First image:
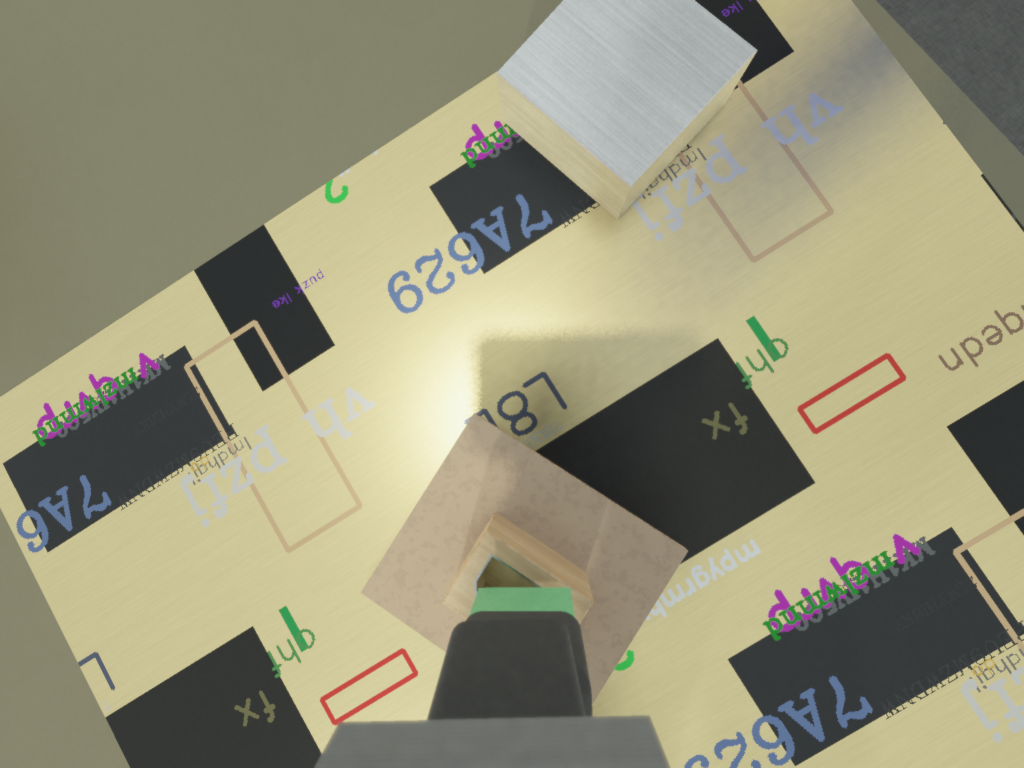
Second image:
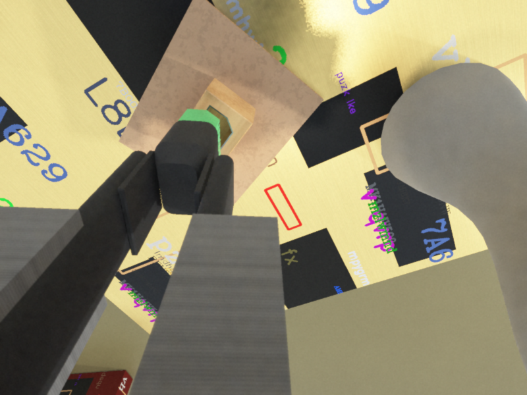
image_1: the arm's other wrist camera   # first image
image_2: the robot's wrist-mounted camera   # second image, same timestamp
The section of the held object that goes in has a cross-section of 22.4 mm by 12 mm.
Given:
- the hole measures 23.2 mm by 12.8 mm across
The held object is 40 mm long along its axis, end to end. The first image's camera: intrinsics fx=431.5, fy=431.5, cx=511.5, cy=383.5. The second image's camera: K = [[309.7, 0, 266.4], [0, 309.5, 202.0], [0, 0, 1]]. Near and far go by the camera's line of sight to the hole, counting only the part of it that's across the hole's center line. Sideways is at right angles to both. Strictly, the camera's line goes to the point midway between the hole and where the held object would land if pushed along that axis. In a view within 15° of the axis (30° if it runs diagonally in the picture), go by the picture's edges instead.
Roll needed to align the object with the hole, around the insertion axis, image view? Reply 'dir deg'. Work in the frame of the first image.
cw 34
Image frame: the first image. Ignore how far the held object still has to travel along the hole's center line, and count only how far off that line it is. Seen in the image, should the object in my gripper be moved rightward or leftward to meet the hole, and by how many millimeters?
Leftward, 2.4 mm
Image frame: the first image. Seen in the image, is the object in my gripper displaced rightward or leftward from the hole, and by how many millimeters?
Rightward, 2.4 mm
